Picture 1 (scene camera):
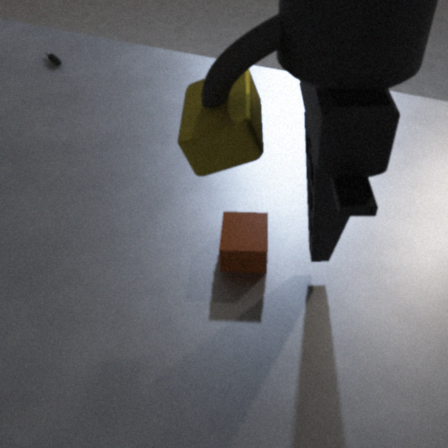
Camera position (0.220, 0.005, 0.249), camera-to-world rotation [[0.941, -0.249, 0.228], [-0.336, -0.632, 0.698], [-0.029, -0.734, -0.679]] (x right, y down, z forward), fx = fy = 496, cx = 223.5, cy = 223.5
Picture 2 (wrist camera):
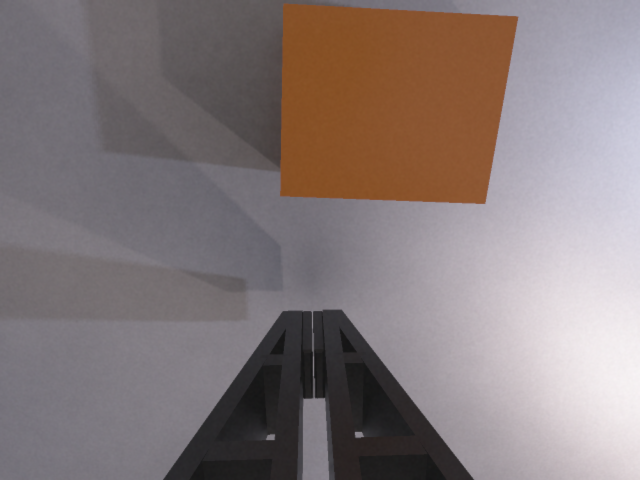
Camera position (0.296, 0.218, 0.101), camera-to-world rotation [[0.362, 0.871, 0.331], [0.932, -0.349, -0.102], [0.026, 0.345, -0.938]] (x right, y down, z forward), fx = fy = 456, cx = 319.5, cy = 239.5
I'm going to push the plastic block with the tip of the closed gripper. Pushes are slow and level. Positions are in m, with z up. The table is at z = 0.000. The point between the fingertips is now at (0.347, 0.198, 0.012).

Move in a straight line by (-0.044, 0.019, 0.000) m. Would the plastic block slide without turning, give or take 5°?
No

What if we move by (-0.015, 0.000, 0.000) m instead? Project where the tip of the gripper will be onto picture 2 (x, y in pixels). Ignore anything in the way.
(287, 277)
